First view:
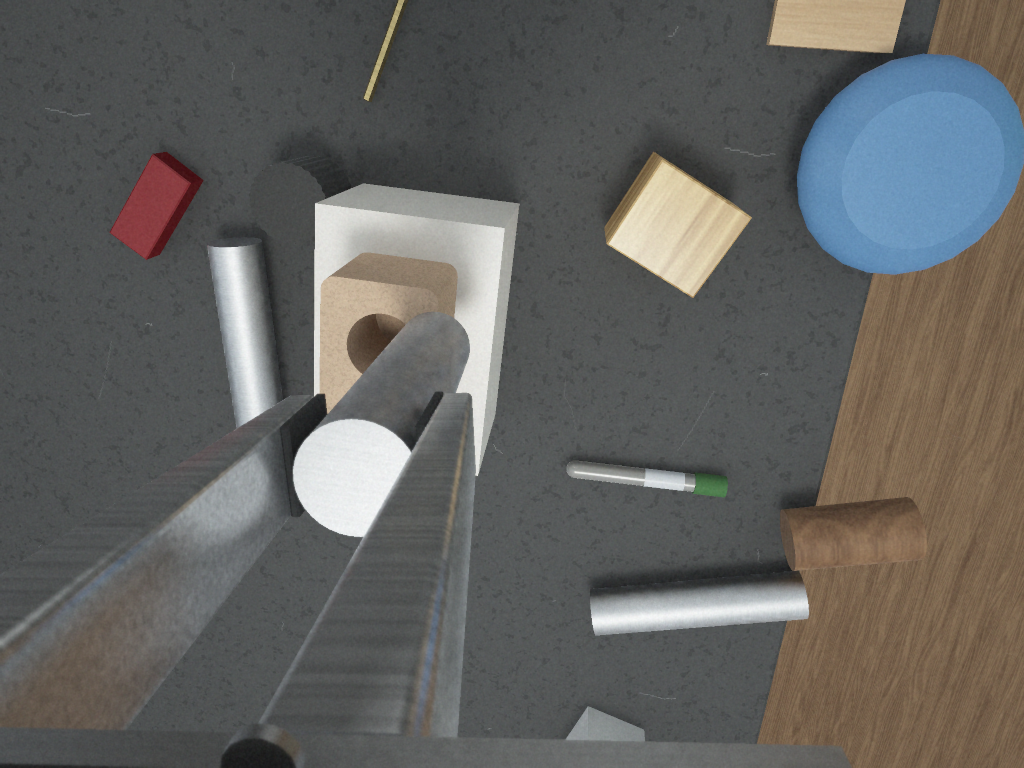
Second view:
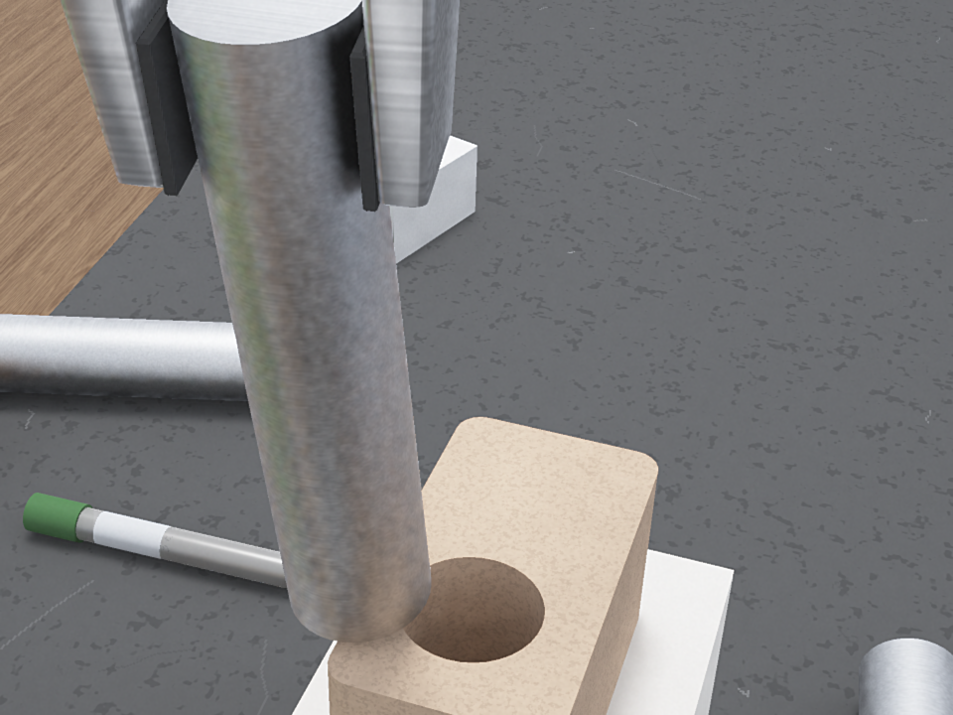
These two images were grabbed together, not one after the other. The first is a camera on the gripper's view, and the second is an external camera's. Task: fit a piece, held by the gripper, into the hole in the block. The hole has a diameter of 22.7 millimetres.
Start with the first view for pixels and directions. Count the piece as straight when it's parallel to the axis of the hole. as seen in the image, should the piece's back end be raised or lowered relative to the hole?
it should be lowered.
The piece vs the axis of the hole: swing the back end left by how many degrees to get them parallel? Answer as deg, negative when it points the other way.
4
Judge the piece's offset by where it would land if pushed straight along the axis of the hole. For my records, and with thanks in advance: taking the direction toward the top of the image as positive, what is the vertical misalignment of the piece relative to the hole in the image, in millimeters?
+2.0 mm
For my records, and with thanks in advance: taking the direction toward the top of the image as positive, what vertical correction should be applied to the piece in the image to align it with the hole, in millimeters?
-2.0 mm
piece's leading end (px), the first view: (434, 347)
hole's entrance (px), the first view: (382, 348)
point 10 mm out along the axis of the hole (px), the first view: (373, 359)
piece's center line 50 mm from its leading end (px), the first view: (405, 395)
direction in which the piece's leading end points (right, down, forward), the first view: [0.04, -0.27, 0.96]
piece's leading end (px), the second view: (360, 586)
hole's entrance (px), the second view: (471, 607)
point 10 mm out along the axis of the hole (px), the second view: (473, 559)
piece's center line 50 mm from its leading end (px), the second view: (320, 334)
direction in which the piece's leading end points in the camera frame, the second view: [0.06, 0.76, 0.65]
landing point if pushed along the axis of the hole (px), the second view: (360, 597)
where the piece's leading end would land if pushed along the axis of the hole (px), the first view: (435, 344)
